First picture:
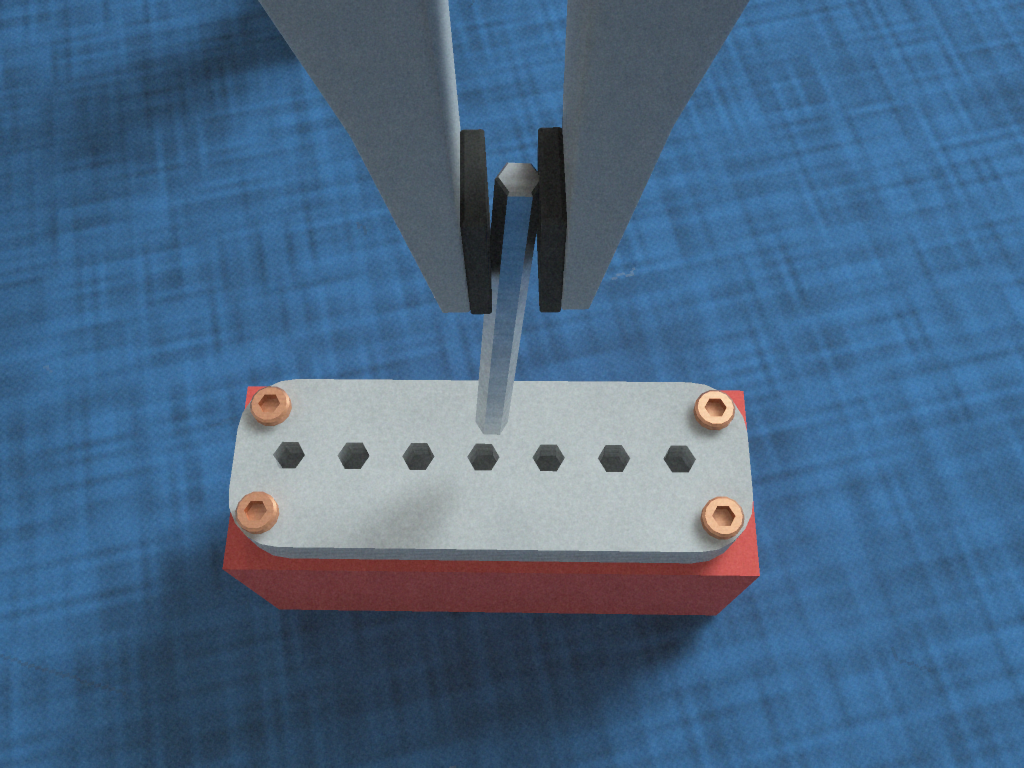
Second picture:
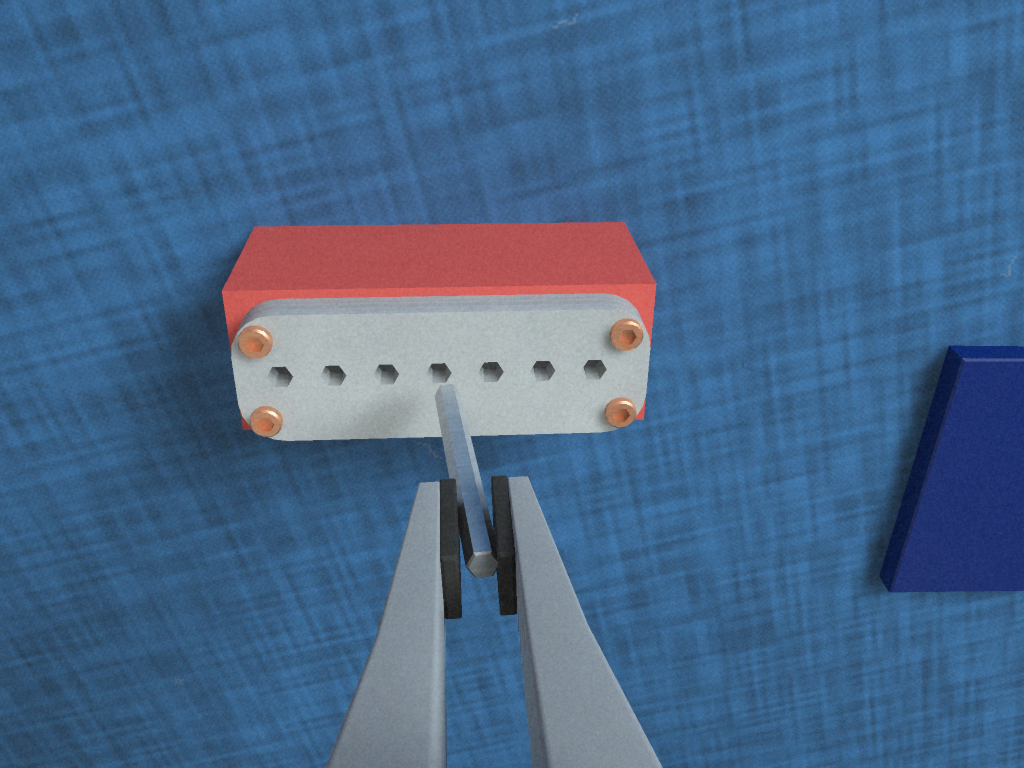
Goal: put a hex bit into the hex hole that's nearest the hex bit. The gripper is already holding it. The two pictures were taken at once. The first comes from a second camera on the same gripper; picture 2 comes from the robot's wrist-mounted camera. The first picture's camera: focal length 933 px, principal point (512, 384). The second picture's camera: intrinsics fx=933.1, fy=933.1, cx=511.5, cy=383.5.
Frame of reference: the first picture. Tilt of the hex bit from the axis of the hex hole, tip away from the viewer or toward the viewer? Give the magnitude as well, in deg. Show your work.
If it were straight, the hex bit would be seen about 21° from end-on
It's seen about 26° from end-on
Its rear end leans 26 - 21 = 5° away from the viewer, so its tip points toward the viewer
Answer: 5° toward

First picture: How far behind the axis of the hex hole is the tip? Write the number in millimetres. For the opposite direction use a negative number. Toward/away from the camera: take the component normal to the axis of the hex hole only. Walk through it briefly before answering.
The first picture: tip at (491, 422), hex hole at (483, 457)
The second picture: tip at (447, 393), hex hole at (438, 373)
Let g be the gap along the axis, d the offset away from the first picture's camera, and s the offset to the right in the first picture
s ≈ 2.0 mm
In the first picture it looks 5.2 mm out along the axis: 0.33 g + 0.95 d - 0.02 s = 5.2
In the second picture it looks 4.1 mm out along the axis: 0.48 g - 0.87 d - 0.14 s = 4.1
Solving: g = 11.7 mm, d = 1.4 mm
Answer: 1.4

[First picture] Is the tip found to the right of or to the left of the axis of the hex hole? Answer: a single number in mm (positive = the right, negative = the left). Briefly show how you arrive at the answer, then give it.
Tip at (491, 422), hex hole at (483, 457)
Gap along the axis ≈ 11.9 mm
Pushed straight in, it lands at (493, 447)
Its miss has a component of 11.6 px to the right
Scale that way ≈ 5.91 px/mm
Offset = 11.6 / 5.91 = 2.0 mm
Answer: 2.0
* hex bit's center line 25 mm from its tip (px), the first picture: (500, 342)
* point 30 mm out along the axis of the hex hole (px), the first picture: (474, 387)
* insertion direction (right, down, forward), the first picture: [0.02, 0.40, 0.92]
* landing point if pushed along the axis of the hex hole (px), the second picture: (446, 366)
